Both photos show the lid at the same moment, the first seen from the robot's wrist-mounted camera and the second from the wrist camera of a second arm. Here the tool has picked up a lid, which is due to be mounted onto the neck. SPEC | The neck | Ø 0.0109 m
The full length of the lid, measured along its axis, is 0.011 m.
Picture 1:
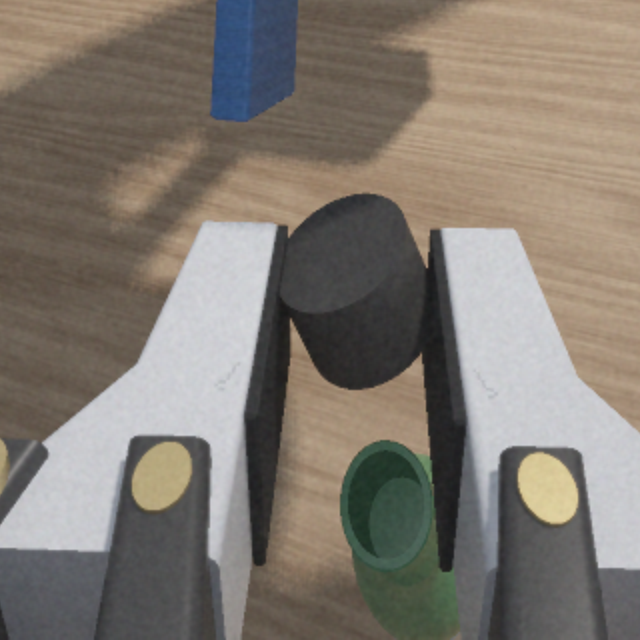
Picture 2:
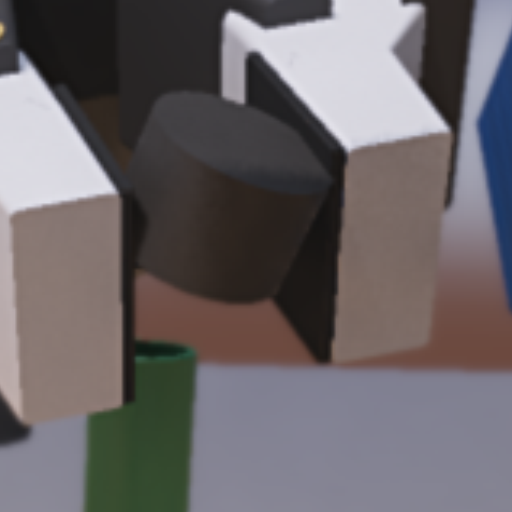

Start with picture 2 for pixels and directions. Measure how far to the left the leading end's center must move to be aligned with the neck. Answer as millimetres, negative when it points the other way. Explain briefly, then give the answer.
Leading end at [192, 252], neck at [143, 348]
Gap along the axis ≈ 11.4 mm
Pushed straight on, it lands at [185, 378]
Its miss has a component of 43.4 px to the right
Scale that way ≈ 10.45 px/mm
Offset = 43.4 / 10.45 = 4.2 mm
=> 4.2
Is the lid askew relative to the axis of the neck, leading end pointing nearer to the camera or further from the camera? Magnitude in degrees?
further, 19°
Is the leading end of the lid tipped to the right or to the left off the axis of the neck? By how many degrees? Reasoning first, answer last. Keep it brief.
Leading end at [192, 252]
10 mm back along its center line: [237, 155]
If it were straight, that would be at [199, 138]
The difference has a component of 38.8 px to the right
At about 11.47 px/mm, that's 38.8 / 11.47 = 3.4 mm
Its tail end leans asin(3.4 / 10) = 20° that way, so its leading end points to the left
=> left, 20°
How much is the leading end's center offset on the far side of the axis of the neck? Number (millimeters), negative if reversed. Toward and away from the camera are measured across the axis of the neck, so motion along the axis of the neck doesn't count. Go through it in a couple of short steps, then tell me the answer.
Leading end at [192, 252], neck at [143, 348]
Gap along the axis ≈ 11.4 mm
Pushed straight on, it lands at [185, 378]
Its miss has a component of 27.6 px nearer to the camera
Scale that way ≈ 1.97 px/mm
Offset = 27.6 / 1.97 = 14.0 mm
=> -14.0
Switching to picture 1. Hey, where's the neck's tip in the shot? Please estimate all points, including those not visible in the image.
[385, 501]
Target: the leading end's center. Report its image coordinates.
[374, 319]
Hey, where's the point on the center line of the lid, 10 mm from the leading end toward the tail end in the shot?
[344, 255]
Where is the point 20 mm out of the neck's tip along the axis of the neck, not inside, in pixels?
[357, 466]
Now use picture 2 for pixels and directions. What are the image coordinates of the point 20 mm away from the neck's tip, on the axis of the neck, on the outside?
[153, 142]
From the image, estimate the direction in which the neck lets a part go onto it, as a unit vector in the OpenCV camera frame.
[-0.01, 0.95, 0.31]
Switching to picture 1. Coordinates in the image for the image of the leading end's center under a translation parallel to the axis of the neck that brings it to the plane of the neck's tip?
[386, 349]
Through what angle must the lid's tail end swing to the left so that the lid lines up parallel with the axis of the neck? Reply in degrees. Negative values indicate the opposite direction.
-13
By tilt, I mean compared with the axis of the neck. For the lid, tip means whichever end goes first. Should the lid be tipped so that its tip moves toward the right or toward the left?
Its tip should move toward the left.
